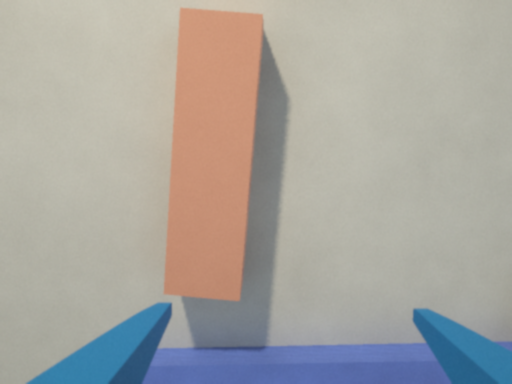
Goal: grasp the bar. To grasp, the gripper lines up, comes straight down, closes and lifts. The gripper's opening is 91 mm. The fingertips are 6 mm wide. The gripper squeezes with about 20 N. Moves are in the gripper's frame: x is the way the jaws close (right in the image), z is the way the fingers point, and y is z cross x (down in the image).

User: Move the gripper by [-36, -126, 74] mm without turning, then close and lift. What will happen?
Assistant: It's held firmly, and lifts cleanly.
